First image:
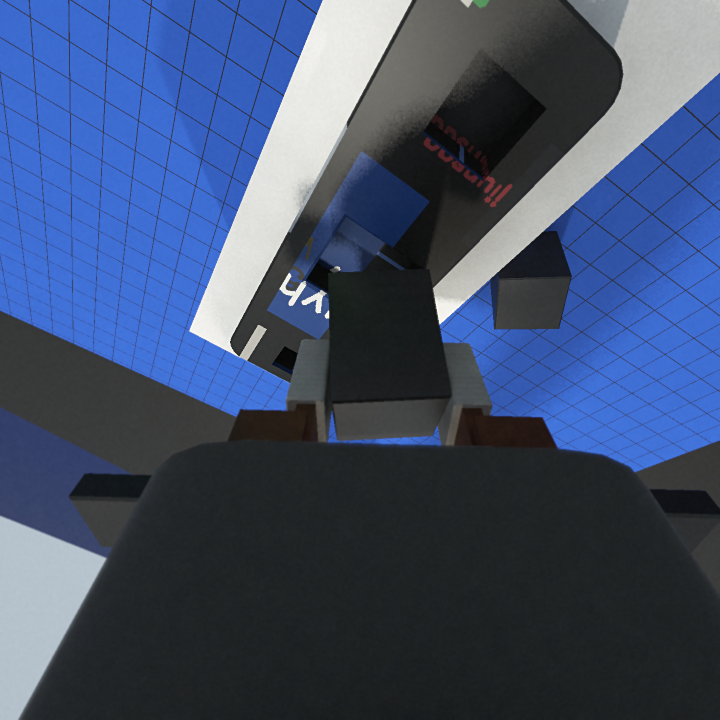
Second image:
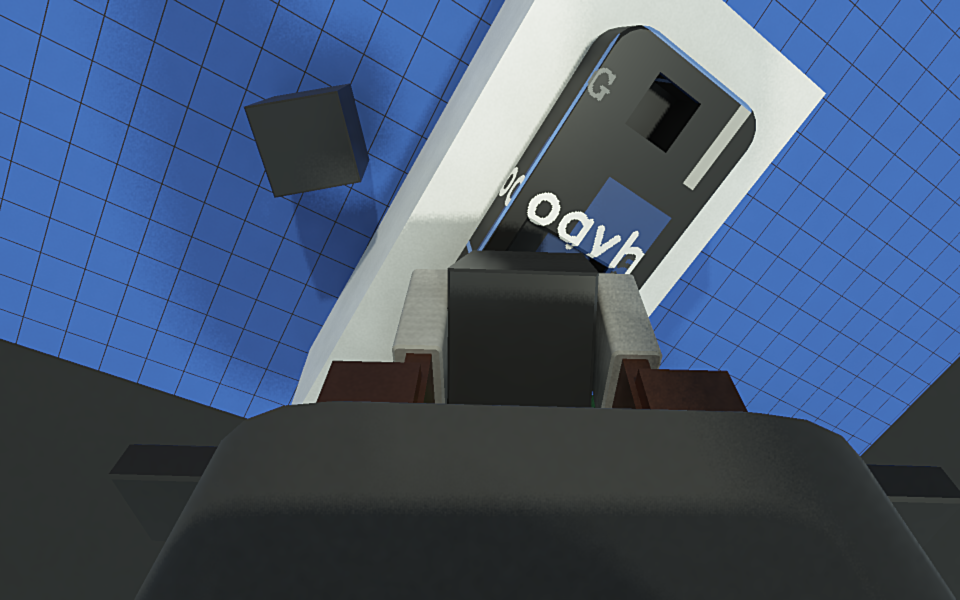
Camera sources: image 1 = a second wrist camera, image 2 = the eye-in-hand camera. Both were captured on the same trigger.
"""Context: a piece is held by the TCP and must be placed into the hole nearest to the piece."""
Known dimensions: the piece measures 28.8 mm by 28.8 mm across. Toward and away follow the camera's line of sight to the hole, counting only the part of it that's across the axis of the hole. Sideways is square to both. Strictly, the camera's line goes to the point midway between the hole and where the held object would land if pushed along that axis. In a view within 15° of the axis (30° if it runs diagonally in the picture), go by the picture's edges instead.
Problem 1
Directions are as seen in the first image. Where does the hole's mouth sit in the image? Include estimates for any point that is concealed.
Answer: (360, 276)
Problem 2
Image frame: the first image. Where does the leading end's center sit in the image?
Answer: (376, 300)
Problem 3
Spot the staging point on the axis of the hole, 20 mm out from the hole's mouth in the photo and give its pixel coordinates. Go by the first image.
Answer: (349, 313)
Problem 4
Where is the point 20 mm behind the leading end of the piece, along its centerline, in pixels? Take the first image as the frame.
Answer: (382, 355)
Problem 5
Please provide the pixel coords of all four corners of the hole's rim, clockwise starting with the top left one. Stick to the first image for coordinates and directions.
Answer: (345, 218), (422, 270), (373, 323), (304, 282)
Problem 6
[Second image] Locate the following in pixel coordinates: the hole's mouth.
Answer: (541, 287)
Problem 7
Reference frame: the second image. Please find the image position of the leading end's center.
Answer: (525, 304)
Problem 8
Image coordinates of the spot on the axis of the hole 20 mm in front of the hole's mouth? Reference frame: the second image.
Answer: (559, 318)
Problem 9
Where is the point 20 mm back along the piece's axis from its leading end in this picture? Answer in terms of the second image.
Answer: (523, 321)
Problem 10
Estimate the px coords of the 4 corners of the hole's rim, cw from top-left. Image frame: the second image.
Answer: (528, 221), (610, 269), (553, 345), (473, 305)
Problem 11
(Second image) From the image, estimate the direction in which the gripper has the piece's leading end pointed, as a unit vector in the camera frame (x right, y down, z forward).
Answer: [0.09, -0.17, 0.98]
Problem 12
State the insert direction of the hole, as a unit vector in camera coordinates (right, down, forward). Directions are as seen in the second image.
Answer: [-0.13, -0.42, 0.90]
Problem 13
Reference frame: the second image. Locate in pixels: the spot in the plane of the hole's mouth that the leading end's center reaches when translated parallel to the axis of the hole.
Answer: (517, 287)
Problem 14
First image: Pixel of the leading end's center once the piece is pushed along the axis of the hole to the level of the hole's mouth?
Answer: (382, 279)
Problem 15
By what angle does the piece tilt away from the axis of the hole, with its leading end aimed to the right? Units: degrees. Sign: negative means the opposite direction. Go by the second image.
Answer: 5.0
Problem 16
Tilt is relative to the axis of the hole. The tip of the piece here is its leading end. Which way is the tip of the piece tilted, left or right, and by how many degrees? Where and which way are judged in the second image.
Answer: Right, 5.0 degrees
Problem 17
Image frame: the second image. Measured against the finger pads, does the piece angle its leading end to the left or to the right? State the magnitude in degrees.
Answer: 4.6° right
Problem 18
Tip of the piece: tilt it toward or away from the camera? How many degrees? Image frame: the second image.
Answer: Toward, 19.5°
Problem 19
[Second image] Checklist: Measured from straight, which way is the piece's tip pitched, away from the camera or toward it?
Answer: The tip is pitched 19.5° away from the camera.
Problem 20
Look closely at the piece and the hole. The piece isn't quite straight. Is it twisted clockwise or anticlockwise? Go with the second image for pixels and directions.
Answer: anticlockwise
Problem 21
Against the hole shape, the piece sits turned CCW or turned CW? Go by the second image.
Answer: CCW
